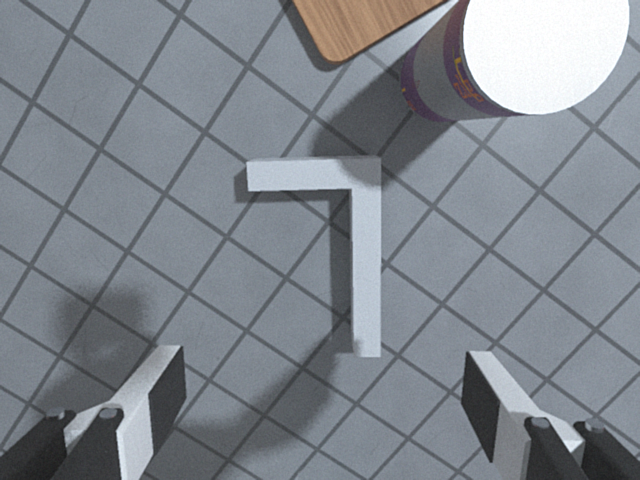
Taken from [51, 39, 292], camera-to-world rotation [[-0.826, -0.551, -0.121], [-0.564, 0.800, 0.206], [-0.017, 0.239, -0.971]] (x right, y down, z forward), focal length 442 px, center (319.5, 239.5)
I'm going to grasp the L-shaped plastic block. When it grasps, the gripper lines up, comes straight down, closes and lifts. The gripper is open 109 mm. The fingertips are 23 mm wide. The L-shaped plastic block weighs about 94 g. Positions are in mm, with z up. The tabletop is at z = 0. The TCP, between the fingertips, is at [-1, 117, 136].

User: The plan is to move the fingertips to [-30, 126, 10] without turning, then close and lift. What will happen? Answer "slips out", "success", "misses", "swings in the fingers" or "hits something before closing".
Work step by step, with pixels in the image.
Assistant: Open fingertips: [273, 307] and [433, 310]
Their height above the table: 10 mm
Way in: clear.
The fingers overlap it by 23 mm from their tips.
Width at the pads: 17 mm
Once gripped, the pads press on it head-on.
Weight: about 94 g
Center of mass: [344, 229], 58 mm horizontally from the middle of where it's gripped
The pads can hold that.
Answer: success
